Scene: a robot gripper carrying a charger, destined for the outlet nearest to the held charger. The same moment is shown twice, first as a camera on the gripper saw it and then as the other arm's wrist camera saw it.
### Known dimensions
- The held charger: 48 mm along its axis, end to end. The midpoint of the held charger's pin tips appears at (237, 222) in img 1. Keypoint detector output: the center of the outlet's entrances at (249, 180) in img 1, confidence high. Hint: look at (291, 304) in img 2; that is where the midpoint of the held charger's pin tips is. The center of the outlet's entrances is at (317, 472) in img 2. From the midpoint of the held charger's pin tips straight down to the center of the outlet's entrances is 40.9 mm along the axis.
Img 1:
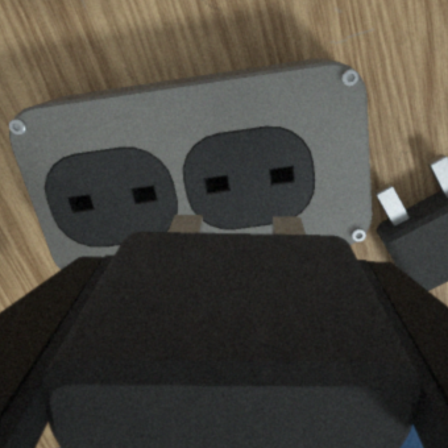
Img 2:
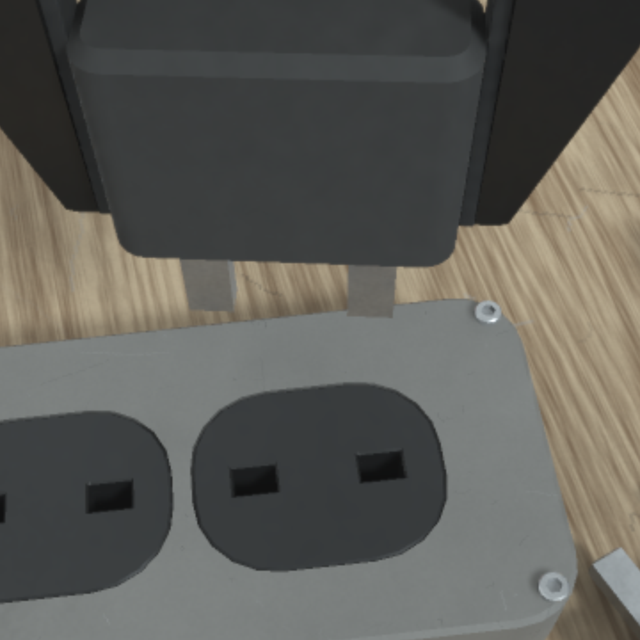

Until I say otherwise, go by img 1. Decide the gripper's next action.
Twist the charger 10.0° anticlockwise, as seen from its back end. Shift the charger 3 mm to the right and 5 mm away from the viewer. Then push it straight in.
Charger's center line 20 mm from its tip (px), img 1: (236, 274)
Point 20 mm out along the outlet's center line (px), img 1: (250, 205)
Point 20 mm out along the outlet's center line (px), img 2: (315, 412)
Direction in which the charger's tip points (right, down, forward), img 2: [0.03, 0.48, 0.88]
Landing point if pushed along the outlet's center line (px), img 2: (300, 445)
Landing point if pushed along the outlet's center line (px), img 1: (239, 165)
